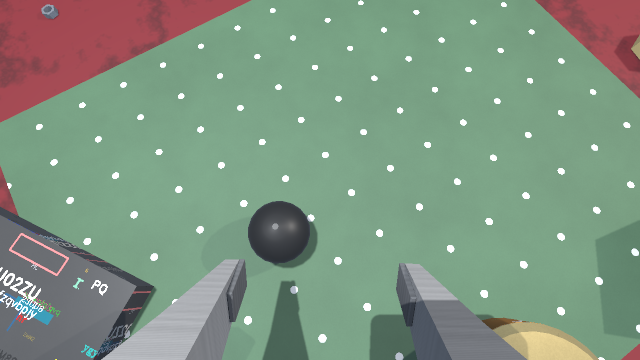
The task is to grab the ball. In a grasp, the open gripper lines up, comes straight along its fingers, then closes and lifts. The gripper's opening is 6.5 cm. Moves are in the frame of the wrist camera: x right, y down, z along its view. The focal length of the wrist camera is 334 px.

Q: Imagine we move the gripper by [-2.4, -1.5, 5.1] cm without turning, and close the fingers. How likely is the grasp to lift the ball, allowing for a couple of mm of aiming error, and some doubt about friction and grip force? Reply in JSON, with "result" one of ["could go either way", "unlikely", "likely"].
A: {"result": "could go either way"}

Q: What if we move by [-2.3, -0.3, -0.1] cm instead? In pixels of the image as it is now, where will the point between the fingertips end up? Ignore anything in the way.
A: [268, 268]

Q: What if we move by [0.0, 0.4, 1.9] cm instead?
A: [321, 272]

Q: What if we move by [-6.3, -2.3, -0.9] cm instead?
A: [166, 222]

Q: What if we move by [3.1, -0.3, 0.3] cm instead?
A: [391, 266]

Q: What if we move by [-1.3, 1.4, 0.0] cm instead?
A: [291, 306]

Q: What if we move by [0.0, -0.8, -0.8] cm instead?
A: [321, 258]

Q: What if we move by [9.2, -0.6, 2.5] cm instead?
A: [504, 247]

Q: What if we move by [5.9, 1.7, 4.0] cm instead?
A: [429, 284]
